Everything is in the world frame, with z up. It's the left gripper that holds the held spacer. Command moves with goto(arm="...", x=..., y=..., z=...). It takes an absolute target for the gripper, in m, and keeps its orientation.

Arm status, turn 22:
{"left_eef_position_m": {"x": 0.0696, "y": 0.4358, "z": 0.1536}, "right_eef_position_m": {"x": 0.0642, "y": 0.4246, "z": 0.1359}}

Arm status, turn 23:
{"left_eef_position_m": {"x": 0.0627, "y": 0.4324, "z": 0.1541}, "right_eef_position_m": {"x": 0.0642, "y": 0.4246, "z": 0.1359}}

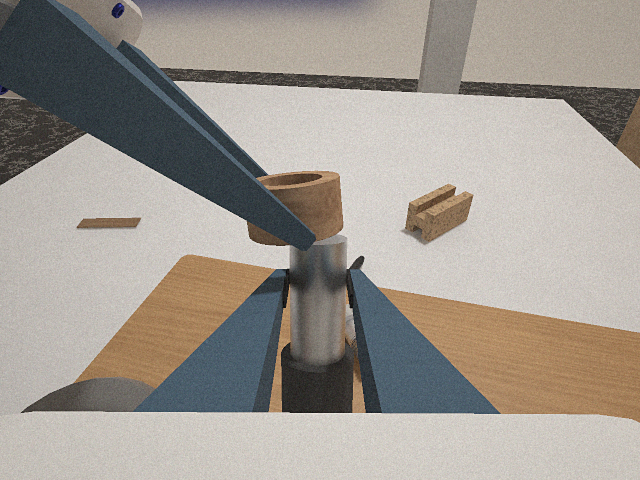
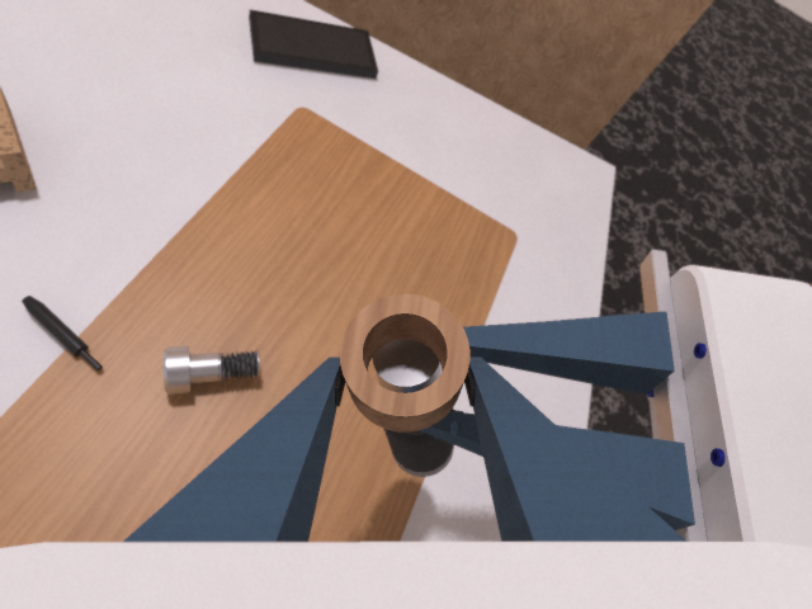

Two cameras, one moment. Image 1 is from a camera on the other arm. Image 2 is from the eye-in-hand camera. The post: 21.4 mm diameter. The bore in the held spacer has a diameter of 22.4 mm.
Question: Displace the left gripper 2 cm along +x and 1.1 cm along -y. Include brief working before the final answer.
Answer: Now at {"x": 0.0627, "y": 0.4324, "z": 0.1541}
Move by {"x": 0.0200, "y": -0.0110, "z": 0.0000}
x: 0.0627 + 0.0200 = 0.0827
y: 0.4324 - 0.0110 = 0.4214
z: 0.1541 + 0.0000 = 0.1541
So: goto(arm="left", x=0.0827, y=0.4214, z=0.1541)
